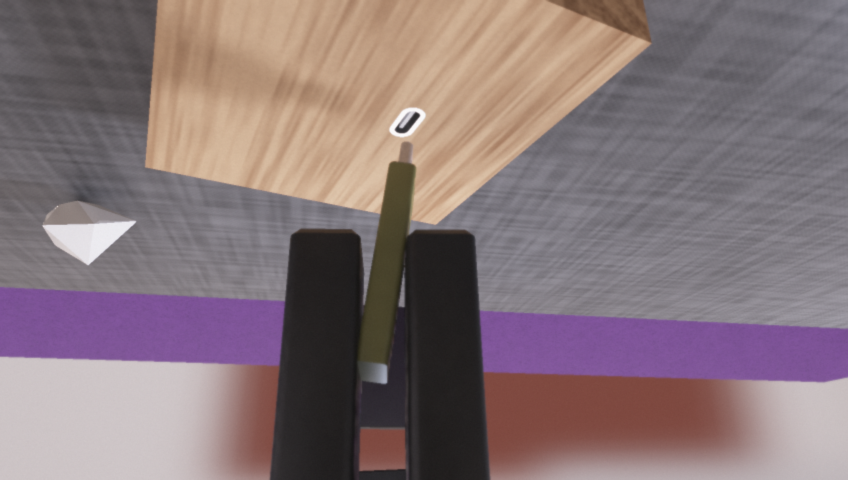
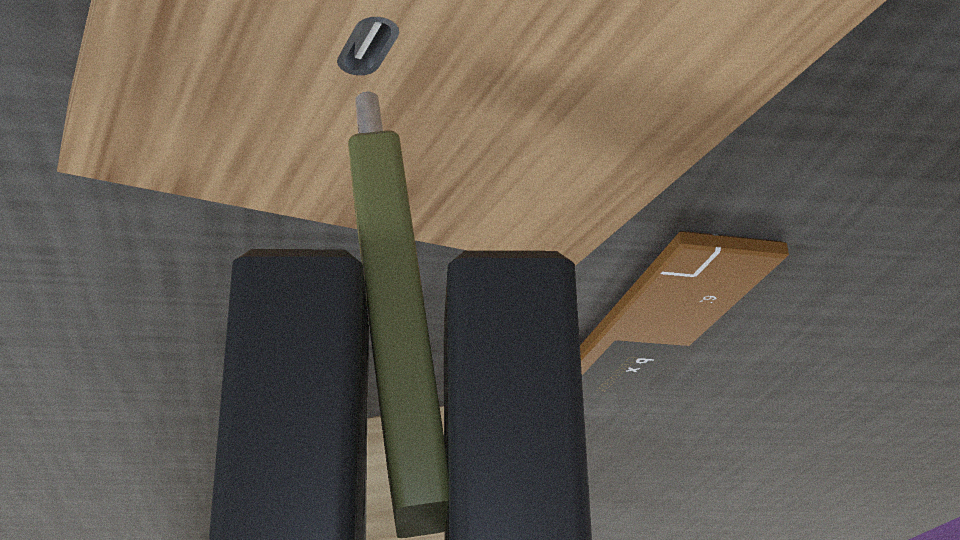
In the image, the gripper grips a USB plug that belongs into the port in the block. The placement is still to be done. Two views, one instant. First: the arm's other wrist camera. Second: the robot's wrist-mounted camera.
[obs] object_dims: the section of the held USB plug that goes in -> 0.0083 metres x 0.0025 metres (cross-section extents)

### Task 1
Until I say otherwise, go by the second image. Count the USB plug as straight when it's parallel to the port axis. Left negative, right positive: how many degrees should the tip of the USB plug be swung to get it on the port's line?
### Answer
7°

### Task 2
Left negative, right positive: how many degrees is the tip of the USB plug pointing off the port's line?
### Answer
-7°

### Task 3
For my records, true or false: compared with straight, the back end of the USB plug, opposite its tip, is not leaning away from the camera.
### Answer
False

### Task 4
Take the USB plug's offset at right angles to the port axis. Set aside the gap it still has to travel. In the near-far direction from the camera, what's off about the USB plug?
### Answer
It's too far from the camera.

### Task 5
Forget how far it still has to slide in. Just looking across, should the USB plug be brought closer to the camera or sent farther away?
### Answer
closer

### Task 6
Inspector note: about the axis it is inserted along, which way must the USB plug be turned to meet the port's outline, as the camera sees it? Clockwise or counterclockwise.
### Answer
clockwise
